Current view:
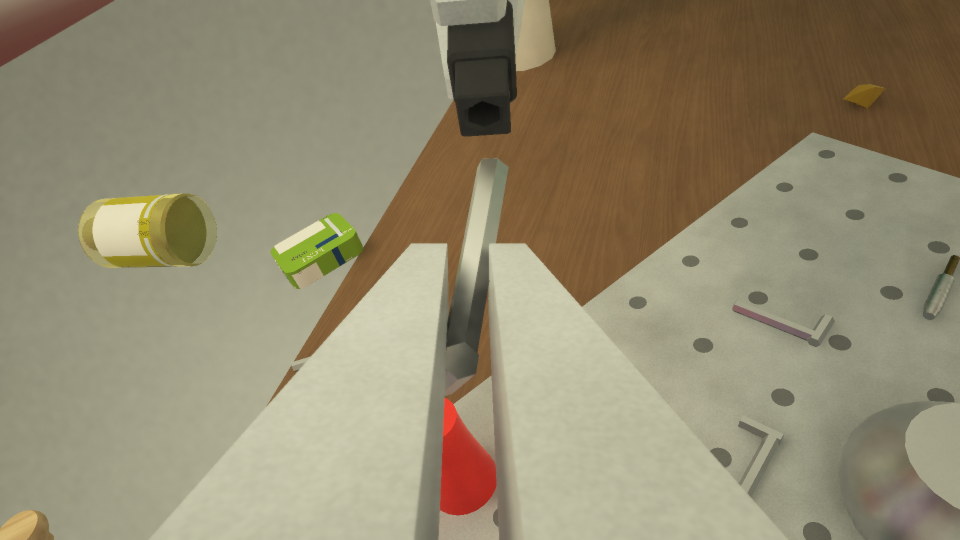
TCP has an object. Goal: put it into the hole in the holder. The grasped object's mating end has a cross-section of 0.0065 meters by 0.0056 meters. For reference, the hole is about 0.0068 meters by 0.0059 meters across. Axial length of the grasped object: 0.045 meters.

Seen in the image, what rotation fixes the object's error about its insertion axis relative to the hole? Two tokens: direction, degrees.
anticlockwise 21

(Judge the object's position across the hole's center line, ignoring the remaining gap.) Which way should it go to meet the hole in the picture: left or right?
Left

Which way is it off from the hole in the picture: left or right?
Right

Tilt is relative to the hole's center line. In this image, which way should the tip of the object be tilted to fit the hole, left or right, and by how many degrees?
Left, 10 degrees

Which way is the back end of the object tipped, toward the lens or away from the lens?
Away from the lens

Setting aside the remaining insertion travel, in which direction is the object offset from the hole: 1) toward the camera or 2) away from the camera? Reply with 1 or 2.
2

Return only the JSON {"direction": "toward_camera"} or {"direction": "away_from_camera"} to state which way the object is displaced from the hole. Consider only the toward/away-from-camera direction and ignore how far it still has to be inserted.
{"direction": "away_from_camera"}

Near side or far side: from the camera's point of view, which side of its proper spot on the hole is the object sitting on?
Far side
